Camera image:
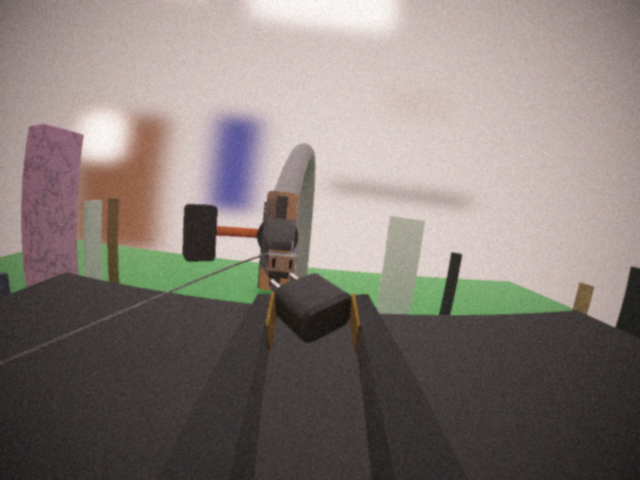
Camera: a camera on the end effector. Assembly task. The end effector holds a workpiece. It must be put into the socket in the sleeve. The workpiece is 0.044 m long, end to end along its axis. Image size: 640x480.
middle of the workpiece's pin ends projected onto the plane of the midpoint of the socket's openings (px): (279, 263)
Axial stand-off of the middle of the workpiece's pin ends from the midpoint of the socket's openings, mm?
Hard to tell when looking along the axis: roughly 33 to 55 mm. A look from the side would settle it.
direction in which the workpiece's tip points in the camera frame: [-0.62, -0.32, 0.72]
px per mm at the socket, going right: 1.3
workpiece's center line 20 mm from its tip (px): (300, 297)
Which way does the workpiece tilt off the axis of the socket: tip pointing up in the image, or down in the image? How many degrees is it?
13° up
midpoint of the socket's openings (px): (282, 263)
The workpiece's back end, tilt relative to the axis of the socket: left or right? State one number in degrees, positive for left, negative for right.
-30
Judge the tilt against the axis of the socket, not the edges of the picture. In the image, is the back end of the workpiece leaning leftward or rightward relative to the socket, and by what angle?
Rightward, 30°
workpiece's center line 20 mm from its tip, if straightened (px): (282, 291)
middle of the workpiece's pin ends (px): (281, 281)
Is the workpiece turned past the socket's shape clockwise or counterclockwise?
counterclockwise
